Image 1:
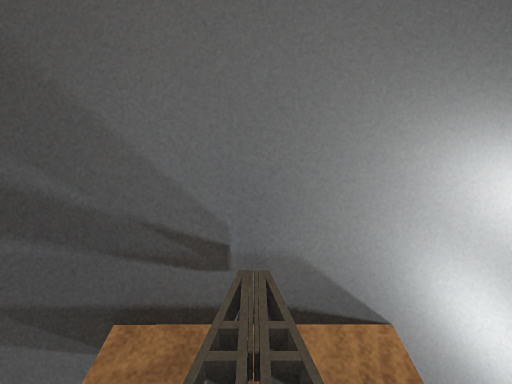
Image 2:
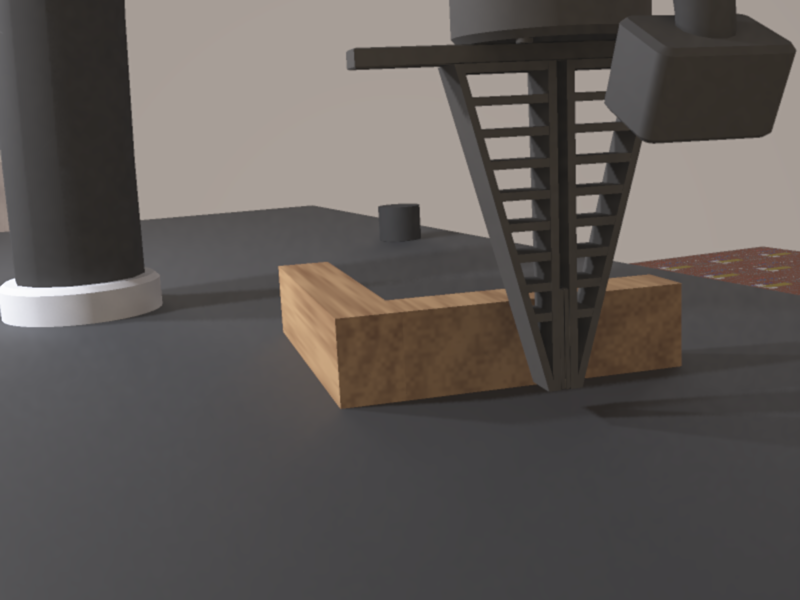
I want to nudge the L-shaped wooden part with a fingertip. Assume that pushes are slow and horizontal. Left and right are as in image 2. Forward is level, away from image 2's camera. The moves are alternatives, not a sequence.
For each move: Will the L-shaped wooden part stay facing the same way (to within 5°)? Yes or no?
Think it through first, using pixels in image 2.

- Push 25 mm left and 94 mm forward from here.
Center of mass: (417, 327)
Path: (557, 384) to (465, 329)
Looking along the push, its line passes 26 mm right of the center of mass.
Pushing on the right turns it counterclockwise.
Answer: No

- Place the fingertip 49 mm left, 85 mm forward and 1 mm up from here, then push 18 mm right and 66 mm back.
Center of mass: (417, 327)
Path: (409, 335) to (460, 373)
The line of the push goes through the center of mass.
That leaves almost no lever to turn it.
Answer: Yes

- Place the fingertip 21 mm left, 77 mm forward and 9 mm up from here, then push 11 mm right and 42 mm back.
Center of mass: (417, 327)
Path: (477, 316) to (517, 337)
Looking along the push, its line passes 26 mm left of the center of mass.
Pushing on the left turns it clockwise.
Answer: No

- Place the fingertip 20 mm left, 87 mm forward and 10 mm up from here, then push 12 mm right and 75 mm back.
Center of mass: (417, 327)
Path: (476, 309) to (527, 349)
Looking along the push, its line passes 28 mm left of the center of mass.
Pushing on the left turns it clockwise.
Answer: No

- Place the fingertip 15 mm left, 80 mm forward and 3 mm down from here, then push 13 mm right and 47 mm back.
Center of mass: (417, 327)
Path: (491, 342) to (536, 368)
Looking along the push, its line passes 32 mm left of the center of mass.
Pushing on the left turns it clockwise.
Answer: No
